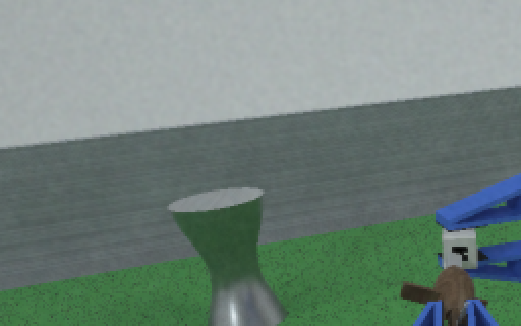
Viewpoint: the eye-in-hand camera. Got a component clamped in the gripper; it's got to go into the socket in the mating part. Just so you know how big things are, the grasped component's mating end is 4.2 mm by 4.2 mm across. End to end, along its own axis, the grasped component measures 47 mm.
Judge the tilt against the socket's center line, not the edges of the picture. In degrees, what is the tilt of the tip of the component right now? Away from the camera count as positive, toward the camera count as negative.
-12°
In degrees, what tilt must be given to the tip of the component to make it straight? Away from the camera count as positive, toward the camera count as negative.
+12°
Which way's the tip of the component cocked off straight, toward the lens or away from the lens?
Toward
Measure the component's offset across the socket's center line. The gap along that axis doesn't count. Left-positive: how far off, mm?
2.2 mm
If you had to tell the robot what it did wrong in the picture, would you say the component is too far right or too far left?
I'd say it's too far left.
